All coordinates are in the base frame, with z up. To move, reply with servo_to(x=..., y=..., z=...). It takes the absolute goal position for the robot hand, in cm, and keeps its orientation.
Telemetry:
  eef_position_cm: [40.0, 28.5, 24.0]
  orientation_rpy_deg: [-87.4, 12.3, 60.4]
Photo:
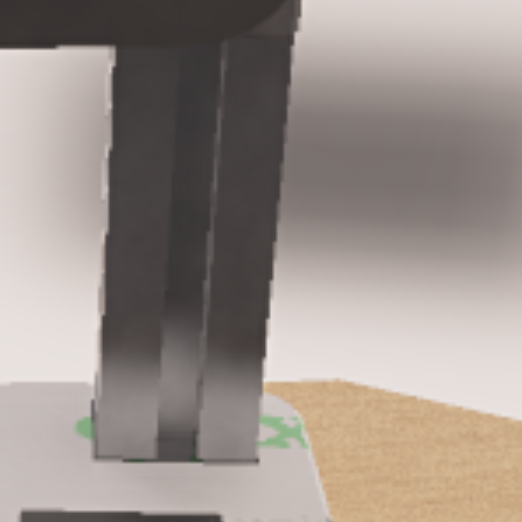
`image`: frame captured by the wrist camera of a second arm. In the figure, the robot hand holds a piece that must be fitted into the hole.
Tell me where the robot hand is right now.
[40.0, 28.5, 24.0]
